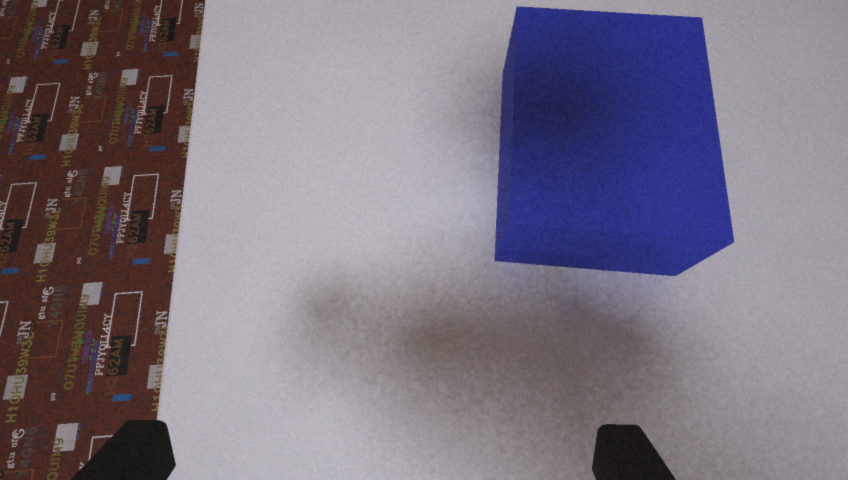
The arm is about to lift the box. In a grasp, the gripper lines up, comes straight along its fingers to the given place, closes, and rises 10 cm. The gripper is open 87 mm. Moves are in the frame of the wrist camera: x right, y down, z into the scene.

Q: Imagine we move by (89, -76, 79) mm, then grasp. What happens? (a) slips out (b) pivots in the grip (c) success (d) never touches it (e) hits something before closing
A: e

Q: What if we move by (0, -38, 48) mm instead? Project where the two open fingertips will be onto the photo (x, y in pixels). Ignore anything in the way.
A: (254, 253) and (538, 254)

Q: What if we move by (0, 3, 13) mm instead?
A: (200, 436) and (575, 439)
